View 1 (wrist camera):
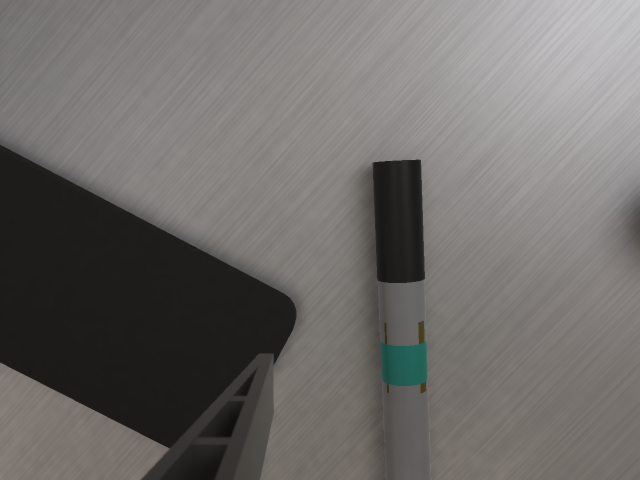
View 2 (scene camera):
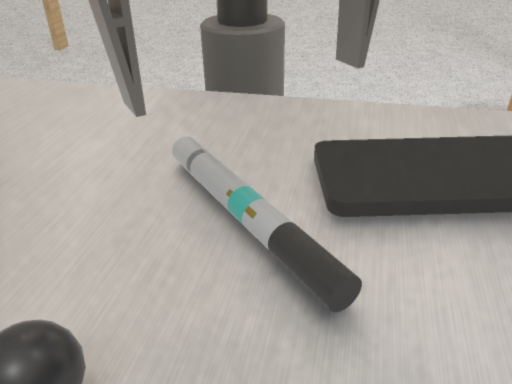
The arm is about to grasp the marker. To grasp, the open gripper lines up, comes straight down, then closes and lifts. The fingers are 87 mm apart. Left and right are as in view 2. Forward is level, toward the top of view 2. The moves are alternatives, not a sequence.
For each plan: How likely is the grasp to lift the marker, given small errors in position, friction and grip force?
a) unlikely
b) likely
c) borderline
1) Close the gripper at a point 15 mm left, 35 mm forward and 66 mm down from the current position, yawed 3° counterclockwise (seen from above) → b
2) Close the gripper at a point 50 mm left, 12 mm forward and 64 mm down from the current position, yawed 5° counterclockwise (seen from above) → a
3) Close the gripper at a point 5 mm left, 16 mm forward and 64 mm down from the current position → c
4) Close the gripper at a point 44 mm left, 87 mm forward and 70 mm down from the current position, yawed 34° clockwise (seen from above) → a
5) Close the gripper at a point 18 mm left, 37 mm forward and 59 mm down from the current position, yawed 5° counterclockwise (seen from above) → a
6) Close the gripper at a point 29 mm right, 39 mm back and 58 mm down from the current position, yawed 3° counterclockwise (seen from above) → a
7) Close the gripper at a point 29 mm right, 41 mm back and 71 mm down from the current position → b
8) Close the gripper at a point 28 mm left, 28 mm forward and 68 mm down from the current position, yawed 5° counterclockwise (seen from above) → b
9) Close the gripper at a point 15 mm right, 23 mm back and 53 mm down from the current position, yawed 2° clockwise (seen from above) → a
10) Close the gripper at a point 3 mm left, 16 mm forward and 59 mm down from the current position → a
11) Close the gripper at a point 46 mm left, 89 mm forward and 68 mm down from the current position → a
